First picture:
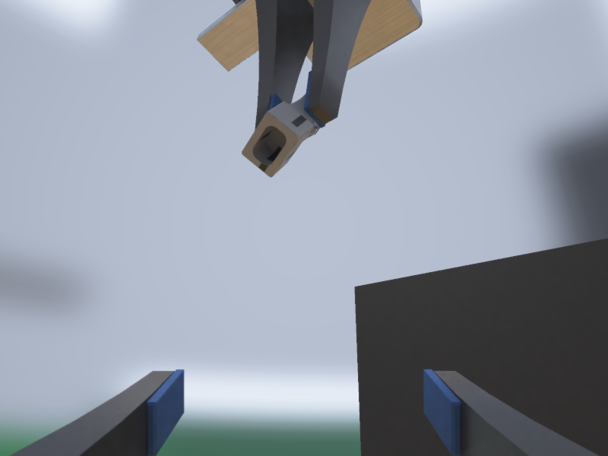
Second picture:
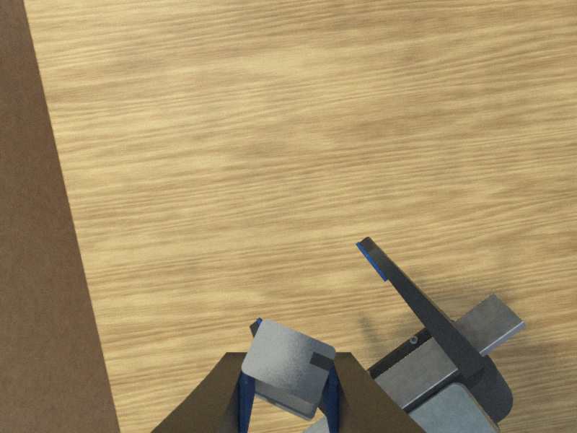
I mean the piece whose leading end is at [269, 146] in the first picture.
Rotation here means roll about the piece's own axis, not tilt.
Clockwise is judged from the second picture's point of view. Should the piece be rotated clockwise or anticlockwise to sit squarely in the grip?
Anticlockwise

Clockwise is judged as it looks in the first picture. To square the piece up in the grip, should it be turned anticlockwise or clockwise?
Clockwise

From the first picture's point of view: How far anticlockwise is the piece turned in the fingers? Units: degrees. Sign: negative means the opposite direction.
23

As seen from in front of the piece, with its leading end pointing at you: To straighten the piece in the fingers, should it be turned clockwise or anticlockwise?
Clockwise
